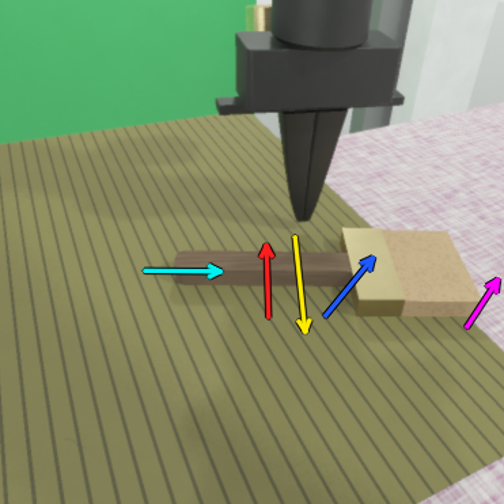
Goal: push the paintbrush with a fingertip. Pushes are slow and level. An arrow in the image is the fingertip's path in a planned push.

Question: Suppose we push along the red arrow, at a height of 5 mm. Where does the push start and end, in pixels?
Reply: From [268, 317] to [266, 245]

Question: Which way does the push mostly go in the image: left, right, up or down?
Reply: up

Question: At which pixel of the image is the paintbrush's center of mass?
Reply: [359, 269]

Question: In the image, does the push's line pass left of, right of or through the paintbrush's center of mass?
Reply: Left of it

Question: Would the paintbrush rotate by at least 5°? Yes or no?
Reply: Yes
